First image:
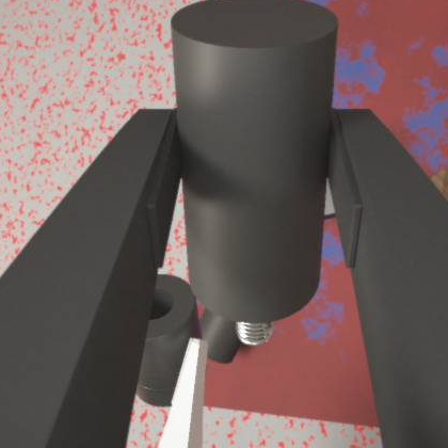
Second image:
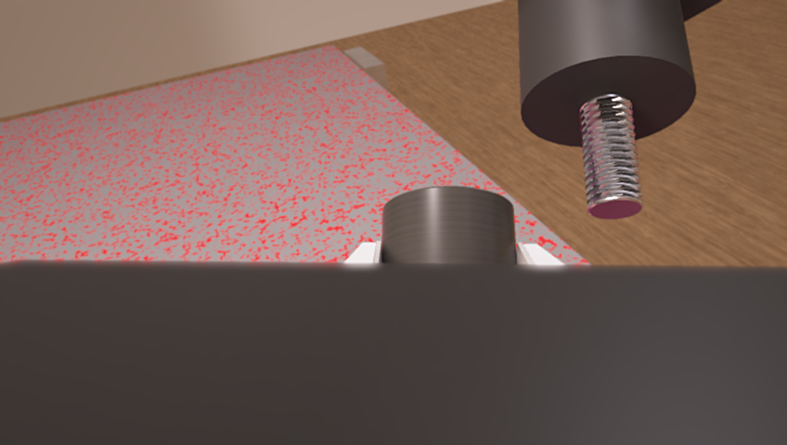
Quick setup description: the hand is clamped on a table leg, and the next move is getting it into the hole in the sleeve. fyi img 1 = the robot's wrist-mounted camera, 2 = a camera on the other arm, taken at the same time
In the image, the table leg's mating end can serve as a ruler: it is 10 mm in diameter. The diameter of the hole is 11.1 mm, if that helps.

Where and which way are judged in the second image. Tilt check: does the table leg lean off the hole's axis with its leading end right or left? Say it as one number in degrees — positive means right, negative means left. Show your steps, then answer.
Leading end at [615, 210]
30 mm back along its center line: [601, 73]
If it were straight, that would be at [598, 69]
The difference has a component of 3.4 px right
At about 5.24 px/mm, that's 3.4 / 5.24 = 0.6 mm
Its tail end leans asin(0.6 / 30) = 1° that way, so its leading end points left
Answer: -1
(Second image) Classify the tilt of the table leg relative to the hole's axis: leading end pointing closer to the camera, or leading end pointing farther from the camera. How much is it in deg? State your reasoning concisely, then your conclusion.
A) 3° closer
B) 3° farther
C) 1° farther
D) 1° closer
Leading end at [615, 210]
30 mm back along its center line: [601, 73]
If it were straight, that would be at [598, 69]
The difference has a component of 4.3 px farther from the camera
At about 2.76 px/mm, that's 4.3 / 2.76 = 1.6 mm
Its tail end leans asin(1.6 / 30) = 3° that way, so its leading end points closer to the camera
Answer: A
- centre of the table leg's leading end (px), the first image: [254, 330]
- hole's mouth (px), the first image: [154, 304]
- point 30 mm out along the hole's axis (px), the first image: [137, 225]
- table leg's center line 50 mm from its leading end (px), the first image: [254, 178]
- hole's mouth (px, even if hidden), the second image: [447, 210]
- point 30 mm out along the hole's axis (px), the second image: [445, 69]
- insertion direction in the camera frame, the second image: [-0.01, 0.94, -0.34]
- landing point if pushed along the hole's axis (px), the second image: [615, 212]
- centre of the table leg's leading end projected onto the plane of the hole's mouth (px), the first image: [254, 331]
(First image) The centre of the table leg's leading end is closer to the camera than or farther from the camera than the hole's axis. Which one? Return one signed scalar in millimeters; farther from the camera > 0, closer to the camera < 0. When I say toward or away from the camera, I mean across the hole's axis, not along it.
-16.1
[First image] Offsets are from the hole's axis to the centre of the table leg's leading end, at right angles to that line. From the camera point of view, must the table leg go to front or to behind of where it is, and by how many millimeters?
To behind, 16.1 mm
